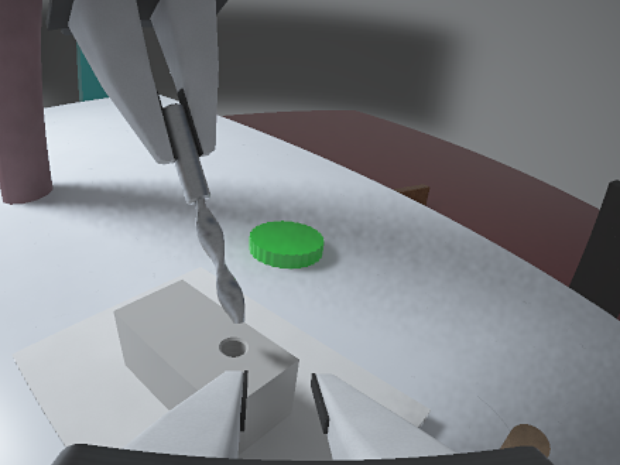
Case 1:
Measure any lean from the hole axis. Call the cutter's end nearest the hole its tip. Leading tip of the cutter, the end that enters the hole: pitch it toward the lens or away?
Away

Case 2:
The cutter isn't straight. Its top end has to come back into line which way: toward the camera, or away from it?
toward

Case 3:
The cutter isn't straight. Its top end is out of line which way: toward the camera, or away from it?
away

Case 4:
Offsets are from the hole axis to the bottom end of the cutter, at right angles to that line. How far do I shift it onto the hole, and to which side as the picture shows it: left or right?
2 mm to the left

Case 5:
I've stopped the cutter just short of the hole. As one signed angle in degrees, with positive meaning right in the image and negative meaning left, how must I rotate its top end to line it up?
19°

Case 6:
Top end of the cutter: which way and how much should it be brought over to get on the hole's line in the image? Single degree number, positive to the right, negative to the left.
19°
